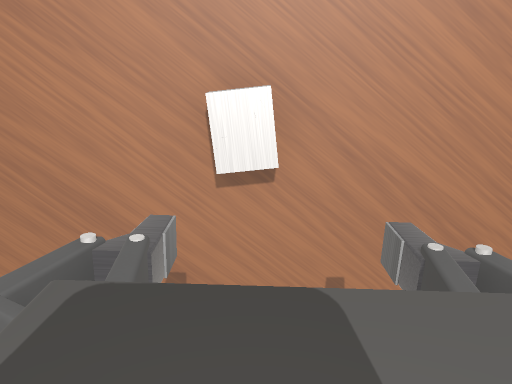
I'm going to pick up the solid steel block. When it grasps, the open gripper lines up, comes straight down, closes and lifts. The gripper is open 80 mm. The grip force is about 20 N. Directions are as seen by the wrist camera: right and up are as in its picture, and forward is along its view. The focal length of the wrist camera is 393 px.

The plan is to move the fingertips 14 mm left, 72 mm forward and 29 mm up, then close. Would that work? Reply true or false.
true

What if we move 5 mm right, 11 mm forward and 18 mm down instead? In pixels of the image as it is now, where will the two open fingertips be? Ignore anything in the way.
(194, 276) and (386, 282)
